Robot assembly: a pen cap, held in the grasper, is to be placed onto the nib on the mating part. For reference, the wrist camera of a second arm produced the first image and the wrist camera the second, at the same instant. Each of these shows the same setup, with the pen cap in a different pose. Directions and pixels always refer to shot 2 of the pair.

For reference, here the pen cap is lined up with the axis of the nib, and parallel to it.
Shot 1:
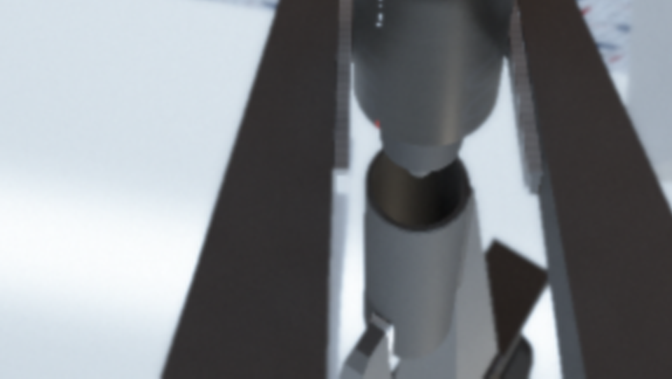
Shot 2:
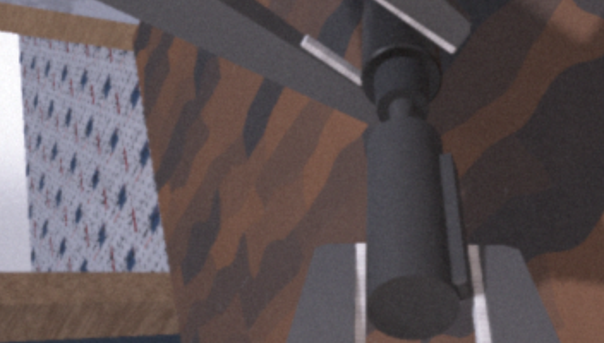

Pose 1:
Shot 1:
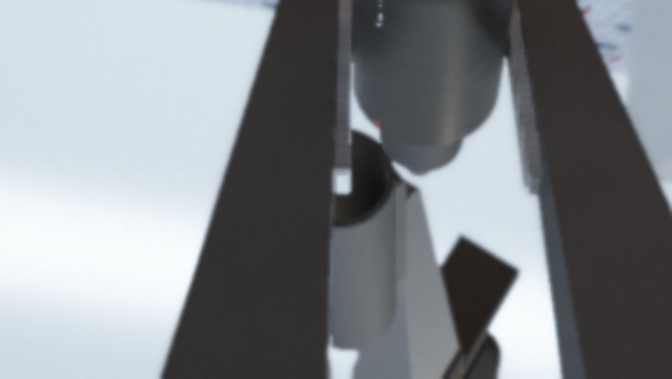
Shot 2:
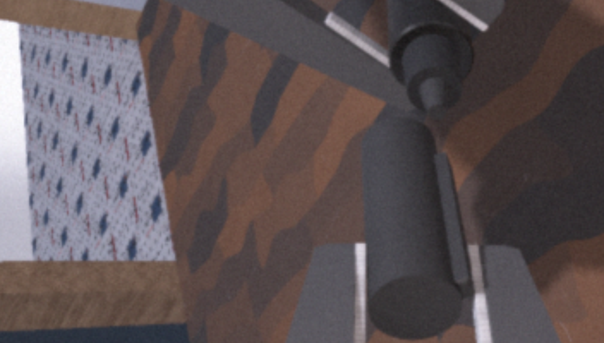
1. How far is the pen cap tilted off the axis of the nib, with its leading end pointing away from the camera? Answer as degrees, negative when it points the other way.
+1
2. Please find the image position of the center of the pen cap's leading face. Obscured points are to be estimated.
(398, 146)
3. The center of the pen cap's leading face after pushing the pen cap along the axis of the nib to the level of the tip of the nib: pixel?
(398, 145)

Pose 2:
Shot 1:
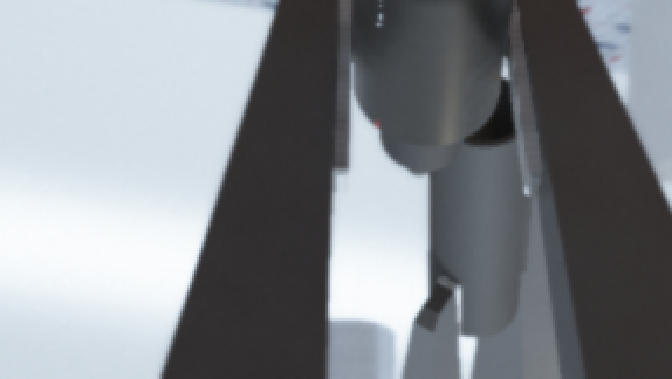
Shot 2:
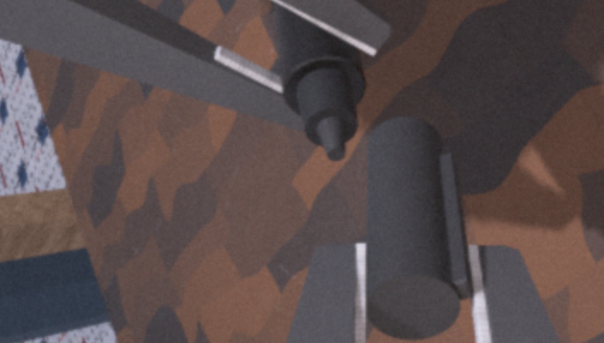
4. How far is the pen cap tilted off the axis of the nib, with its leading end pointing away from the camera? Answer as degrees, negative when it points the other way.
+10
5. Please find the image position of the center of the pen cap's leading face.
(404, 146)
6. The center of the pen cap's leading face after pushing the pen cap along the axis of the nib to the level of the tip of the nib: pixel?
(403, 140)

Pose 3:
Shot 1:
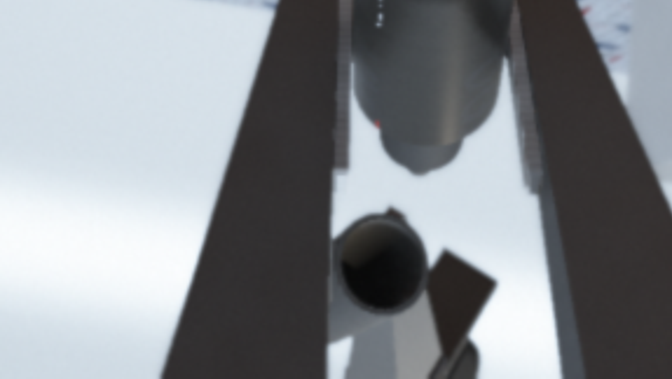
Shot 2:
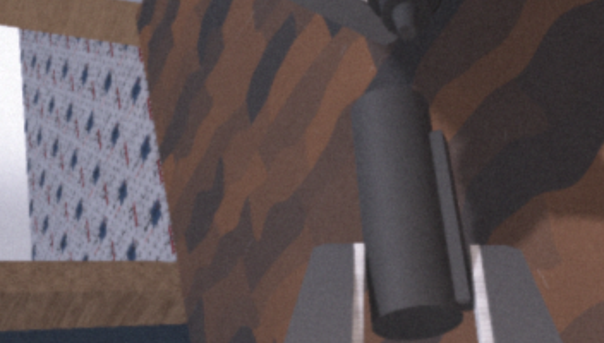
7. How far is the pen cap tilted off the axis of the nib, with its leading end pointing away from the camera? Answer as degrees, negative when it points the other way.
-20
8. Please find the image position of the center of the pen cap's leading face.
(389, 109)
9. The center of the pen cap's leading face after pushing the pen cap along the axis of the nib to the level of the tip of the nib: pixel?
(387, 42)

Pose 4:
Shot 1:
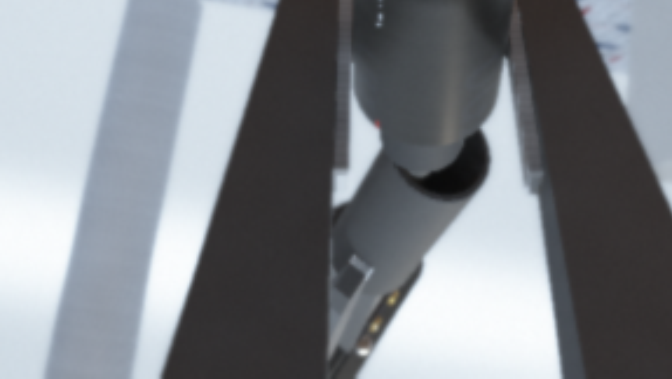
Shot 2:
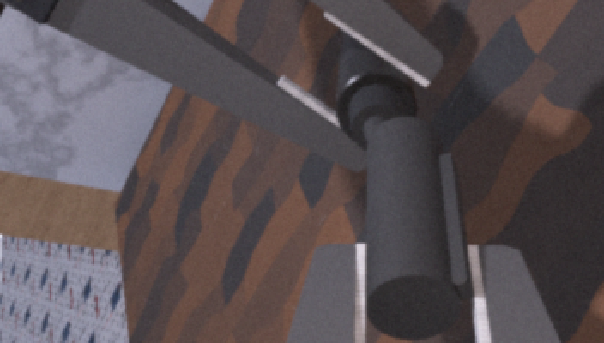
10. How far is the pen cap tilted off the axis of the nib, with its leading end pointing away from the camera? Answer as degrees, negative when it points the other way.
-14
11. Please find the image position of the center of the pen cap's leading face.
(404, 146)
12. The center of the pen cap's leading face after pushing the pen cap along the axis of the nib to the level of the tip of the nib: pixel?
(404, 140)
